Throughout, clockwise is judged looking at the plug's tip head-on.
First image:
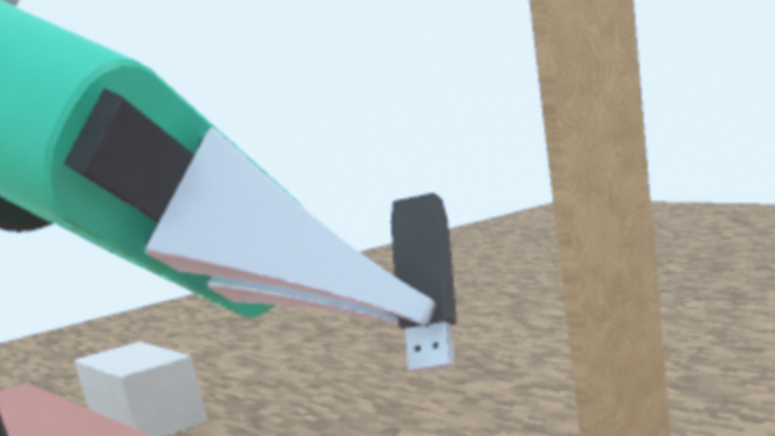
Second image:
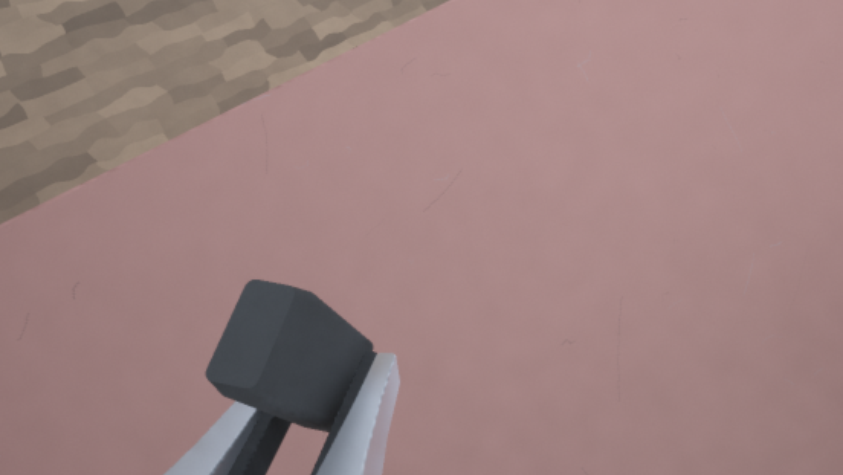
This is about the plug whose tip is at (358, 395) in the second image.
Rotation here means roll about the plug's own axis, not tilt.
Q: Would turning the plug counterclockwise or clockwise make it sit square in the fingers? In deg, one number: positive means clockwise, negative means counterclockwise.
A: 8.5
